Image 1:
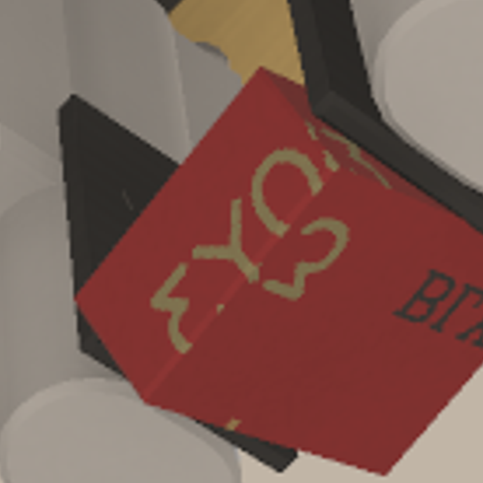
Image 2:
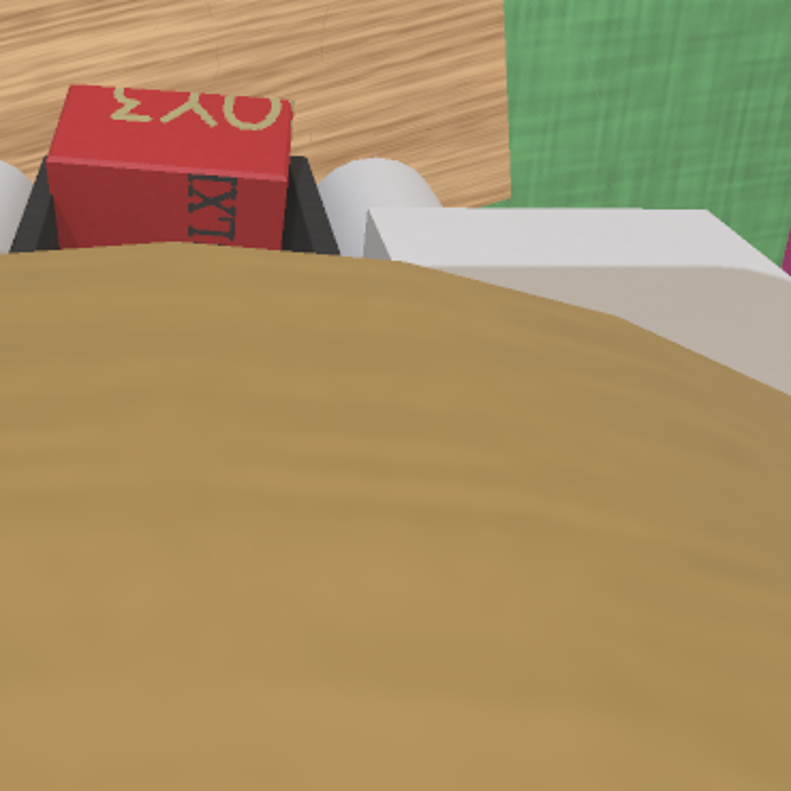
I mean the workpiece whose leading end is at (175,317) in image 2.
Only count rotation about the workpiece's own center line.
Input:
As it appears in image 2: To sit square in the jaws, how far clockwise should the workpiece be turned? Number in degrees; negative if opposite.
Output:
-7
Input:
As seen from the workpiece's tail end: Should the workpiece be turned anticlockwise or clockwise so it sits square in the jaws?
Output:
Anticlockwise
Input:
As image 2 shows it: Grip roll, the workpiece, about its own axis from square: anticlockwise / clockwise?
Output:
Clockwise
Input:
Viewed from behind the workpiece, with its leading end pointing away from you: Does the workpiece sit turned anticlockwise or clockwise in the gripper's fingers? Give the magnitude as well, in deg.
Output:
Clockwise, 7°
